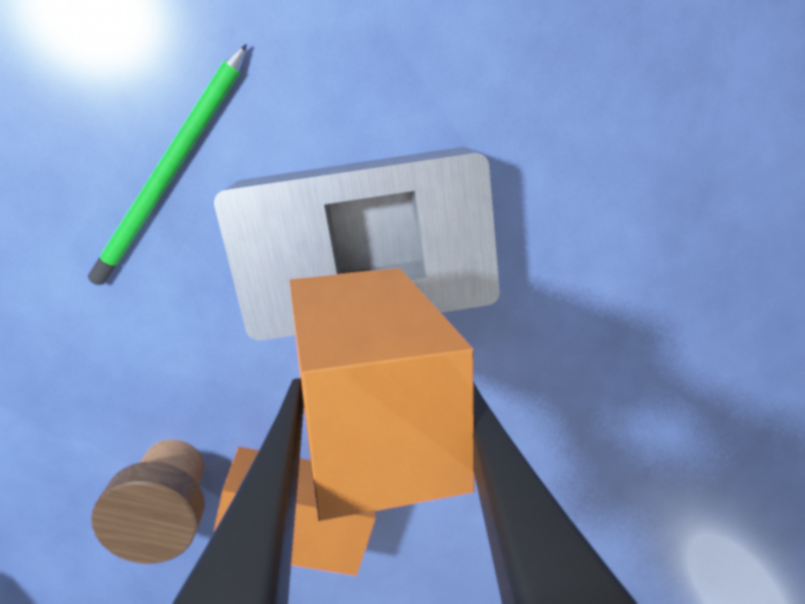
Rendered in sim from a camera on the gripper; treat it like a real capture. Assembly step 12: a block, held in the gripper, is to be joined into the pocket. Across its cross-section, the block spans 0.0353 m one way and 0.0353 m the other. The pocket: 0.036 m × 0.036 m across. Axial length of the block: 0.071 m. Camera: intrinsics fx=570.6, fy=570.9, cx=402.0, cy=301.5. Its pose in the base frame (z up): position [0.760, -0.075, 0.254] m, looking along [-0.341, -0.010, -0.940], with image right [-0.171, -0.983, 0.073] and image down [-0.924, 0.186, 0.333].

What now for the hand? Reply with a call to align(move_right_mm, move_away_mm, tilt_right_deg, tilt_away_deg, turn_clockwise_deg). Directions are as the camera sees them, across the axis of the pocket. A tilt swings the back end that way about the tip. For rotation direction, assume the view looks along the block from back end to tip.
align(10.6, -15.7, -9, 2, -5)
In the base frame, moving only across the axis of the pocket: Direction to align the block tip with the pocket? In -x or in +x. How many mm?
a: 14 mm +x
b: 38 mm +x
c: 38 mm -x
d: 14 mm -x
a
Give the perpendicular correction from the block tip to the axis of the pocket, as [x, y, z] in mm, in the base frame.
[13.8, -13.0, 0.0]
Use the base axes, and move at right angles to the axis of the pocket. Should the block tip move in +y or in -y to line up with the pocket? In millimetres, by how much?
13 mm -y
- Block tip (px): [349, 325]
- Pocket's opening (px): [376, 242]
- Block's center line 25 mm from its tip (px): [361, 354]
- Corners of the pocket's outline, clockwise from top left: [323, 204], [414, 190], [426, 277], [339, 290]
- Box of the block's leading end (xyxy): [289, 267, 404, 381]
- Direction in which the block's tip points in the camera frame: [-0.22, -0.29, 0.93]
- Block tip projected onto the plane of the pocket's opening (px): [351, 280]
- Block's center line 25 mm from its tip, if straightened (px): [348, 357]
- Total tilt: 8.8°
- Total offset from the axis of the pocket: 19 mm
